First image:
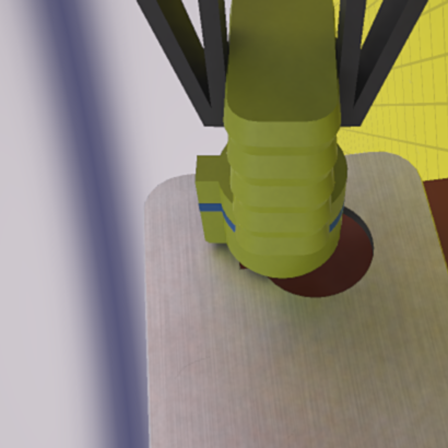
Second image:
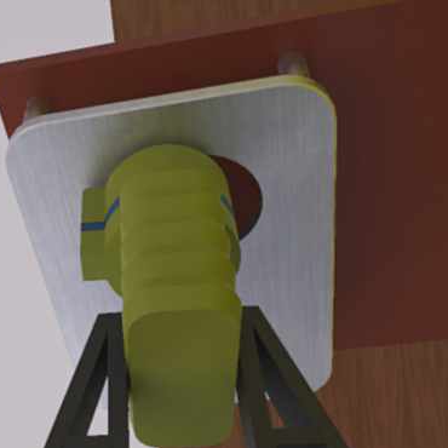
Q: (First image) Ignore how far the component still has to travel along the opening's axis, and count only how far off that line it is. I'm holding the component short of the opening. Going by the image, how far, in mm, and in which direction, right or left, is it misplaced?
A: 6.5 mm, left
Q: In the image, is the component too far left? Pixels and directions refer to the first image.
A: Yes
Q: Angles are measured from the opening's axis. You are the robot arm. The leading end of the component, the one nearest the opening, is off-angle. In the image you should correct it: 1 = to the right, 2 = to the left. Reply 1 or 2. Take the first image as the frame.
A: 1
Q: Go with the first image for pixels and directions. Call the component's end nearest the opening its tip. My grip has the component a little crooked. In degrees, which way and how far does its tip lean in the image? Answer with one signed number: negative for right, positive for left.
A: 2°
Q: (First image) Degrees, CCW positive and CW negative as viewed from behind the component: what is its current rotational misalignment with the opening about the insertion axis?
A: -7°
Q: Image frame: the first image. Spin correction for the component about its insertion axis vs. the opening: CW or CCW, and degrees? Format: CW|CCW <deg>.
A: CCW 7
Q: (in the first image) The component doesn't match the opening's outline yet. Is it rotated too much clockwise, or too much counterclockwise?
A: It's rotated too much clockwise.
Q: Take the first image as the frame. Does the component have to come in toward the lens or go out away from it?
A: in
